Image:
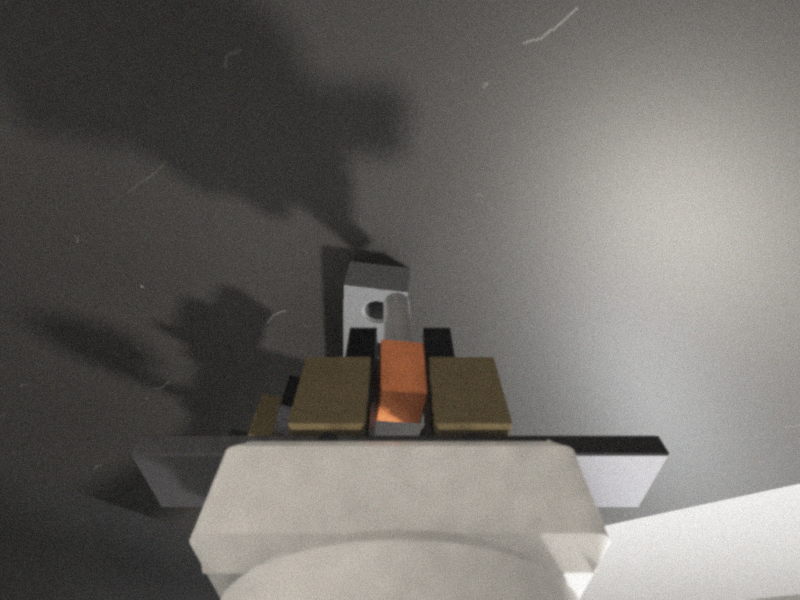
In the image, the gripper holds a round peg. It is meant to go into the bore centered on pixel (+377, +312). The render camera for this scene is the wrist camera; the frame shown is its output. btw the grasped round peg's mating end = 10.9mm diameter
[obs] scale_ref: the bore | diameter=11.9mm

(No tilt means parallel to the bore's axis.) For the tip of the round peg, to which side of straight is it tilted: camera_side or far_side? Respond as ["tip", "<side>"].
["tip", "far_side"]
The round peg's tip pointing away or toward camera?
away
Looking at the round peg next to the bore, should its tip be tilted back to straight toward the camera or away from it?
Its tip should be tilted back toward the camera.
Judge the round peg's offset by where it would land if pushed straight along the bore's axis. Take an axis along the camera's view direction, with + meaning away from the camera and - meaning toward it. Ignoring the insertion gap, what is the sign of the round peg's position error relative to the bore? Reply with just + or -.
-
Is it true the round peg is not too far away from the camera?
Yes
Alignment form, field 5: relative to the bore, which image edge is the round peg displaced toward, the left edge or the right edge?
Right edge
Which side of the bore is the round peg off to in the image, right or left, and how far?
Right, 7.9 mm
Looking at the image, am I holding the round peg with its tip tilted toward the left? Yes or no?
Yes
